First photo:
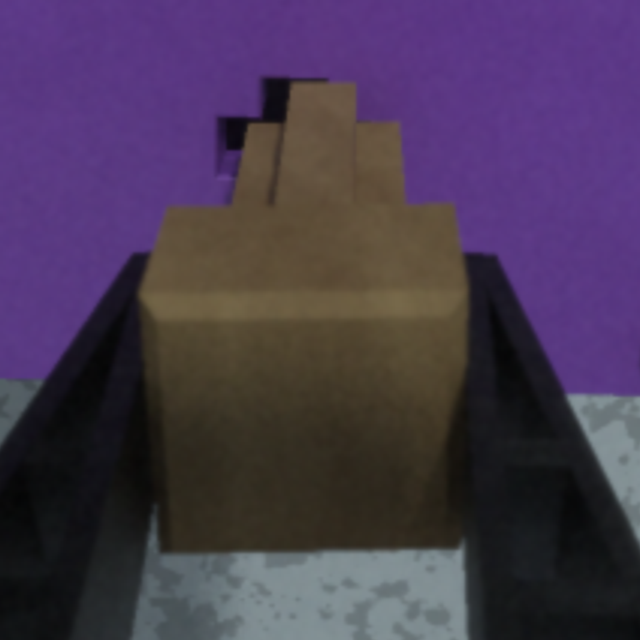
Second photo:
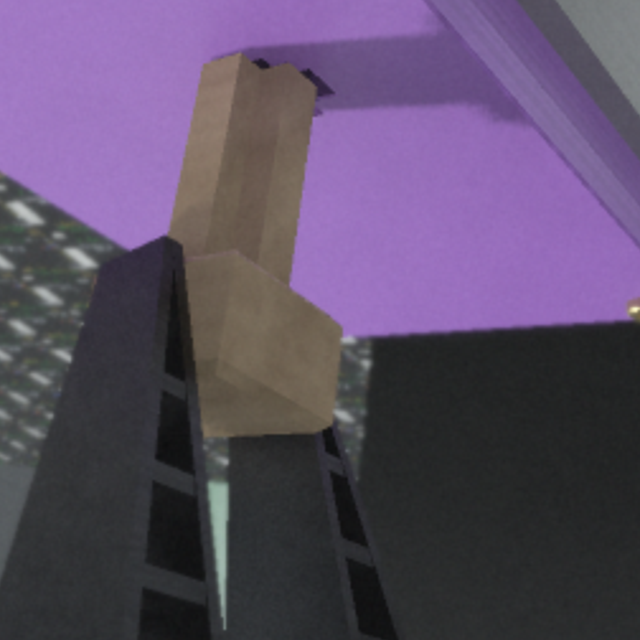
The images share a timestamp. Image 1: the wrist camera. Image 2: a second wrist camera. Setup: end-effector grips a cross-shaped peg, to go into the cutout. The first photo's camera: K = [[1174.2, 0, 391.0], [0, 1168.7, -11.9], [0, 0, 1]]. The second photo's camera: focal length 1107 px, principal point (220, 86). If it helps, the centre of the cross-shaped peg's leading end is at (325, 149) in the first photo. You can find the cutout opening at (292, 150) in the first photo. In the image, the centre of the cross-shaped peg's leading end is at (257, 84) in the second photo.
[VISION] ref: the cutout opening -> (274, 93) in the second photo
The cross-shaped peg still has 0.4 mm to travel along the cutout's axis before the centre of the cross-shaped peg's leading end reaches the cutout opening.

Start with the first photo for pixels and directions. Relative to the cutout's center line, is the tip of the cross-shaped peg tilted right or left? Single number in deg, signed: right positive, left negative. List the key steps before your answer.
Tip at (325, 149)
30 mm back along its center line: (310, 375)
If it were straight, that would be at (297, 364)
The difference has a component of 14.8 px right
At about 17.09 px/mm, that's 14.8 / 17.09 = 0.9 mm
Its tail end leans asin(0.9 / 30) = 2° that way, so its tip points left
Answer: -2
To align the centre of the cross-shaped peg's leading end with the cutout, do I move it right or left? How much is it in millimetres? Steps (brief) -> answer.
Tip at (325, 149), cutout at (292, 150)
Gap along the axis ≈ 0.4 mm
Pushed straight in, it lands at (325, 147)
Its miss has a component of 31.6 px right
Scale that way ≈ 12.04 px/mm
Offset = 31.6 / 12.04 = 2.6 mm
Answer: left, 2.6 mm
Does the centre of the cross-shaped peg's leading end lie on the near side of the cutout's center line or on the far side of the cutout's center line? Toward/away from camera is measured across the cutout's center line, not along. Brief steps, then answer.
The first photo: tip at (325, 149), cutout at (292, 150)
The second photo: tip at (257, 84), cutout at (274, 93)
Let g be the gap along the axis, d the offset away from the first photo's camera, and s the offset to the right in the first photo
s ≈ 2.6 mm
In the first photo it looks -0.6 mm out along the axis: 0.42 g + 0.91 d - 0.03 s = -0.6
In the second photo it looks -0.6 mm out along the axis: 0.87 g - 0.26 d - 0.43 s = -0.6
Solving: g = 0.4 mm, d = -0.7 mm
Answer: near side
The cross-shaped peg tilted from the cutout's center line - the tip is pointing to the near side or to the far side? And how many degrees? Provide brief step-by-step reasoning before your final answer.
If it were straight, the cross-shaped peg would be seen about 25° from end-on
It's seen about 26° from end-on
Its tail end leans 26 - 25 = 1° to the far side, so its tip points to the near side
Answer: near side, 1°
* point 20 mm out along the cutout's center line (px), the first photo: (269, 275)
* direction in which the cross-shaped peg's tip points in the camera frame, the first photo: [-0.03, -0.31, 0.95]
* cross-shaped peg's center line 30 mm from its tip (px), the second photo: (211, 350)
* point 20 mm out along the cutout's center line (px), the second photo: (245, 263)
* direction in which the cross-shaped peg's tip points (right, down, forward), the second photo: [0.16, -0.83, 0.53]
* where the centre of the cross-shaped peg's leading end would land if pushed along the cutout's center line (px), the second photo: (257, 82)
